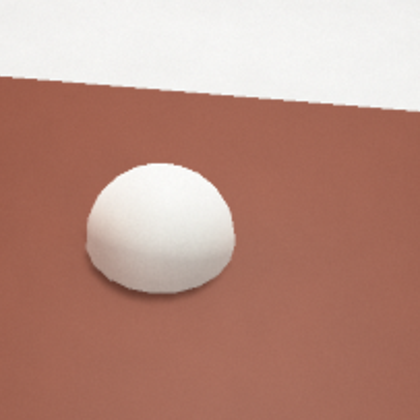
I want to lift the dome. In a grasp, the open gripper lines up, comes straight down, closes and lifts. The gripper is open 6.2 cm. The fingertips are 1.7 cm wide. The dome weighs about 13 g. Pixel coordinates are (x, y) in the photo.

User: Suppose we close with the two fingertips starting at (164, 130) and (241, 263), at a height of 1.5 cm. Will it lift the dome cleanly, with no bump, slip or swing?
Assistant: No.
